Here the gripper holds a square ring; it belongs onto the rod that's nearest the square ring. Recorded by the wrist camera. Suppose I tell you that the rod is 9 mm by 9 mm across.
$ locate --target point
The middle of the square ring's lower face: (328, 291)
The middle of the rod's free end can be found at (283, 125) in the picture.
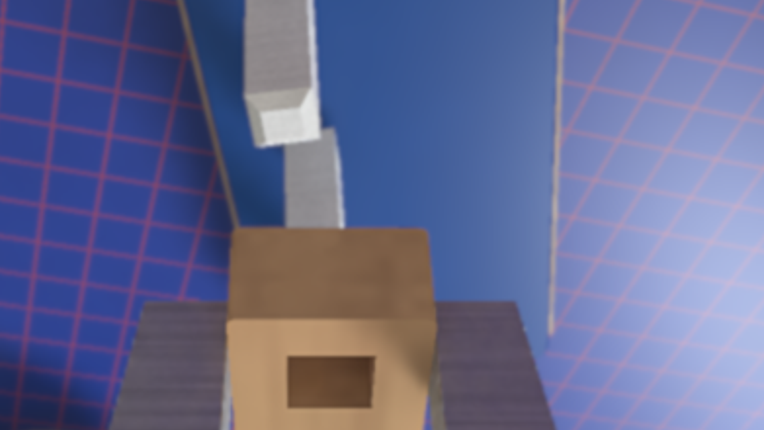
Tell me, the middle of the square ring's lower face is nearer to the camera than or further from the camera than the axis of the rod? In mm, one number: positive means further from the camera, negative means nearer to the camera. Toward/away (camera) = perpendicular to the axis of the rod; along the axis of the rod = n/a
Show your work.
Leading end at (328, 291), rod at (283, 125)
Gap along the axis ≈ 31.1 mm
Pushed straight on, it lands at (319, 120)
Its miss has a component of 3.4 px nearer to the camera
Scale that way ≈ 5.78 px/mm
Offset = 3.4 / 5.78 = 0.6 mm
Final answer: -0.6
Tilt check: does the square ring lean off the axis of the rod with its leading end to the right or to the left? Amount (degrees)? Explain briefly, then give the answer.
Leading end at (328, 291)
10 mm back along its center line: (329, 358)
If it were straight, that would be at (332, 357)
The difference has a component of 2.5 px to the left
At about 8.98 px/mm, that's 2.5 / 8.98 = 0.3 mm
Its back end leans asin(0.3 / 10) = 2° that way, so its leading end points to the right
Final answer: right, 2°
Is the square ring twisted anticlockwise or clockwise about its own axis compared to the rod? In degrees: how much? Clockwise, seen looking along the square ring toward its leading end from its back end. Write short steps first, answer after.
Across its leading end, its midline runs from (235, 290) to (421, 291)
Matched to the rod, that would run from (237, 299) to (421, 282)
So it's rolled about 8° clockwise
Final answer: clockwise, 8°
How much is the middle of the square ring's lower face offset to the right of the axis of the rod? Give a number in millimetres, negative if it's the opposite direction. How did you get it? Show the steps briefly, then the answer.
Leading end at (328, 291), rod at (283, 125)
Gap along the axis ≈ 31.1 mm
Pushed straight on, it lands at (319, 120)
Its miss has a component of 36.3 px to the right
Scale that way ≈ 7.4 px/mm
Offset = 36.3 / 7.4 = 4.9 mm
Final answer: +4.9
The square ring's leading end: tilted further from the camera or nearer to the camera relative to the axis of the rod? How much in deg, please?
nearer, 1°
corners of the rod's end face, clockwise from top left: (260, 112), (300, 107), (305, 138), (266, 143)
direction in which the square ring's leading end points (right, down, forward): [0.00, -0.76, 0.65]
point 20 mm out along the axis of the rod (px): (285, 229)
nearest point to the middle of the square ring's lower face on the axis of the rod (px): (286, 296)
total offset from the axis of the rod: 4.9 mm
